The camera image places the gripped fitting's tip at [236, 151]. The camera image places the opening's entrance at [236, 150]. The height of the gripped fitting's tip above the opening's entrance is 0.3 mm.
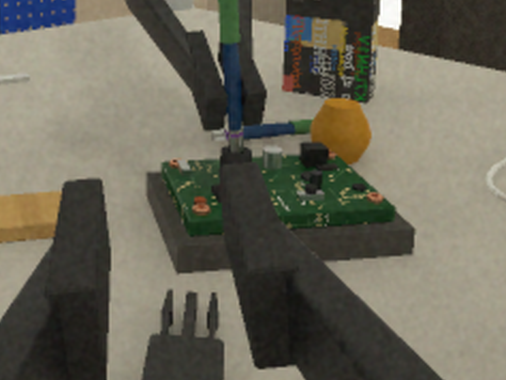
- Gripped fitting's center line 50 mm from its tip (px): [229, 25]
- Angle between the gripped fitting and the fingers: 61°
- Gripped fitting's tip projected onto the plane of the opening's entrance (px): [236, 152]
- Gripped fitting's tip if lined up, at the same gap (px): [236, 150]
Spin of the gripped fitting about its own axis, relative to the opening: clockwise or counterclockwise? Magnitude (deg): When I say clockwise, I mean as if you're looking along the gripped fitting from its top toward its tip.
Hard to tell from this view: probably between 67° clockwise and 1° counterclockwise. A closer look or another angle would help.
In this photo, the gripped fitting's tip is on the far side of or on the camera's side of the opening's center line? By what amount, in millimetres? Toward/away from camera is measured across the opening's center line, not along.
Can't tell exactly from this view: probably between 5.0 mm to the camera's side and 5.0 mm to the far side. A closer look or another angle would help.
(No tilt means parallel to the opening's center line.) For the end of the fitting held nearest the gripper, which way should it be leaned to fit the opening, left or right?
right
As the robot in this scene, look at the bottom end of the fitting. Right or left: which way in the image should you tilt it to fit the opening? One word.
left
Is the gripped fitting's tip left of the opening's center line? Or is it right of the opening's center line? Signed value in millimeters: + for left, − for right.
-0.2
